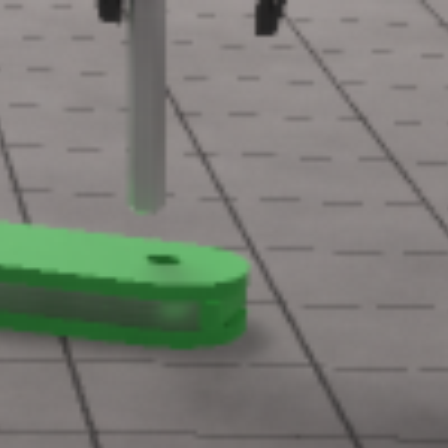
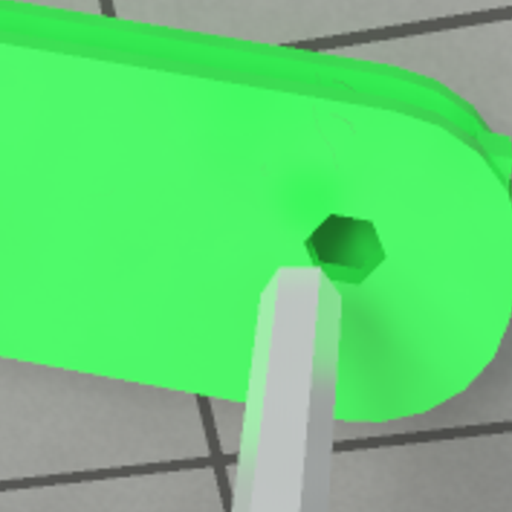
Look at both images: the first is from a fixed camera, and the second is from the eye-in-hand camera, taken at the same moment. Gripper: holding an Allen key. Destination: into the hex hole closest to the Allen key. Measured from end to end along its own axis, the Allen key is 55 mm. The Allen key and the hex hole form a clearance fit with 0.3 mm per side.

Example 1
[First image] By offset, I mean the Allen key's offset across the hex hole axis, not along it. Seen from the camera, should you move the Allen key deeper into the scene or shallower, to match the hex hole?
Shallower
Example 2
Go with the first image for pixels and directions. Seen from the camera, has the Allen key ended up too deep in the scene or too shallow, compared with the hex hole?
Too deep
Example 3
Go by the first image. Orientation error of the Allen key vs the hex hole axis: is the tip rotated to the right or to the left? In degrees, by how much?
2 deg right
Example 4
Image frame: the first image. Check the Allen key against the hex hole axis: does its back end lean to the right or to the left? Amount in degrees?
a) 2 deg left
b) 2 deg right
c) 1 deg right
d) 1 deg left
a
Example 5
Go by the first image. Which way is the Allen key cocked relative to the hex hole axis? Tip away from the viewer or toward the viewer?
Away
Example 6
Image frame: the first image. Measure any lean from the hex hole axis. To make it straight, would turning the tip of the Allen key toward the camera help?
Yes
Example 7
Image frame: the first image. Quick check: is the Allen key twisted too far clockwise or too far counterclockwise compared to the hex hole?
counterclockwise
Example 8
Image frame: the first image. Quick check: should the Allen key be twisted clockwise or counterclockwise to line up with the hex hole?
clockwise
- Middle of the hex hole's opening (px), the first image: (163, 259)
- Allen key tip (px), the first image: (146, 207)
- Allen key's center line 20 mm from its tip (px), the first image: (146, 89)
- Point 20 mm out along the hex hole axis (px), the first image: (168, 137)
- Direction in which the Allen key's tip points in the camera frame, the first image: [-0.06, 0.80, 0.59]
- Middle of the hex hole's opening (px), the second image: (345, 249)
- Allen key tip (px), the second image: (301, 292)
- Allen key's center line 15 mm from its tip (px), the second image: (288, 427)
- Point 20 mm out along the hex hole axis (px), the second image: (338, 378)
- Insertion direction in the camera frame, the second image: [0.14, -0.30, 0.94]
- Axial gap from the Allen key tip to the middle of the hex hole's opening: 8 mm
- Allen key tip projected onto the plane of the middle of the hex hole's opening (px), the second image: (306, 243)
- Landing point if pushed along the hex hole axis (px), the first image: (144, 257)
